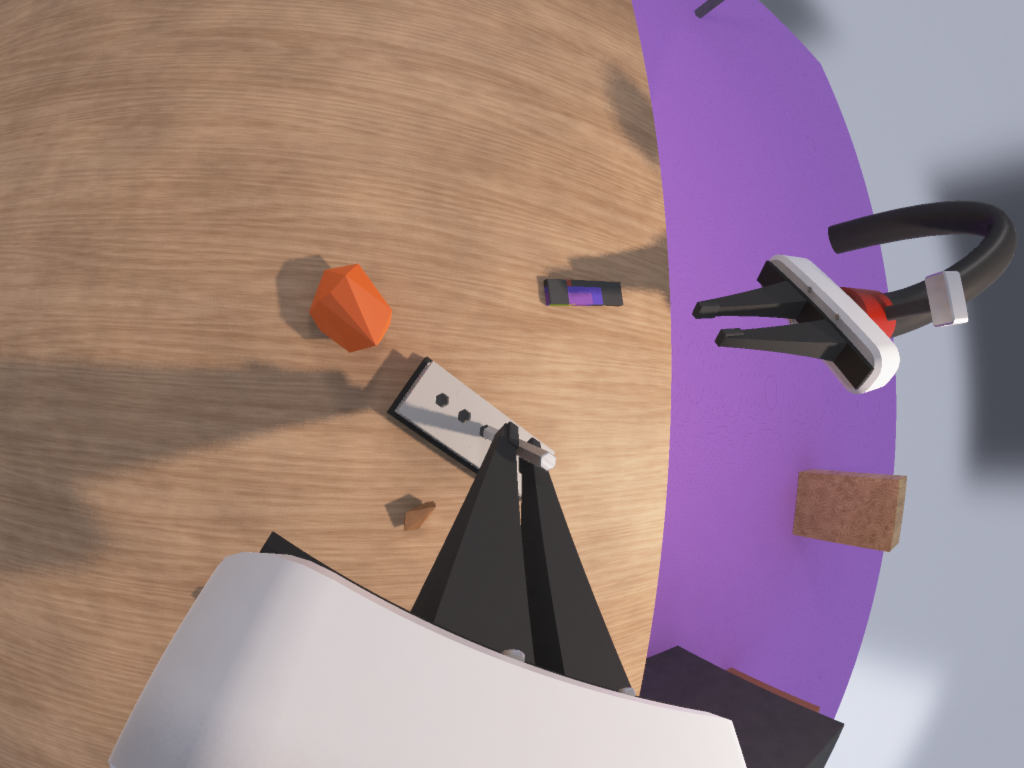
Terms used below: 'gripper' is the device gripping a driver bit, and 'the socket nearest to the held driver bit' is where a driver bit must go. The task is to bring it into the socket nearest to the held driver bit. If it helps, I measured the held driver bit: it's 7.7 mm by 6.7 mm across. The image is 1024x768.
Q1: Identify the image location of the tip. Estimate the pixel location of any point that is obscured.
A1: (489, 432)

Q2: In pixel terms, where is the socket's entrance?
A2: (485, 431)

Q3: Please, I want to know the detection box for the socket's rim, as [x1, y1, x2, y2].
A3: [479, 424, 491, 438]

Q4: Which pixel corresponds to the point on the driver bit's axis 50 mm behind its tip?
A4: (521, 449)

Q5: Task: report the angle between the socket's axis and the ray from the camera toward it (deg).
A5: 21°

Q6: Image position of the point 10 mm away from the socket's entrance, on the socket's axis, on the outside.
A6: (492, 432)

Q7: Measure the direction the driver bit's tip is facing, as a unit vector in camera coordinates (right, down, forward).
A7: [-0.35, -0.05, 0.94]

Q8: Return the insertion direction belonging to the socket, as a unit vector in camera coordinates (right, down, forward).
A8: [-0.43, 0.04, 0.90]

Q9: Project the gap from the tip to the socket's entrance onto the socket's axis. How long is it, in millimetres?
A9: 4 mm

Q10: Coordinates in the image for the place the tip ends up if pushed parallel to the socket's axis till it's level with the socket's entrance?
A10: (486, 432)

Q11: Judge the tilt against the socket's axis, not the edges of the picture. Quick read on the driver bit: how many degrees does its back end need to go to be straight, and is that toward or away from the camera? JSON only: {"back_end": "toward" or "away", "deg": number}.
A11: {"back_end": "away", "deg": 4}

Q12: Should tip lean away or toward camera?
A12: toward

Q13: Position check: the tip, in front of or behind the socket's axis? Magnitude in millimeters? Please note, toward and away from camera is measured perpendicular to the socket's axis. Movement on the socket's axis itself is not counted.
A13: behind, 1 mm

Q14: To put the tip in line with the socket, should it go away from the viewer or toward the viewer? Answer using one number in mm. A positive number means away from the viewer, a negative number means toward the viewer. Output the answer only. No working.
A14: -1

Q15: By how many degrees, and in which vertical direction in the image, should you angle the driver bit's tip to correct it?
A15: 6° down

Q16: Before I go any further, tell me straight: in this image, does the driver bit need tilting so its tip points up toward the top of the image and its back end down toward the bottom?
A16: No

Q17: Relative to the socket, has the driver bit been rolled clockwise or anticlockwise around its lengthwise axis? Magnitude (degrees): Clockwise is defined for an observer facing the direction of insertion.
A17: 0°
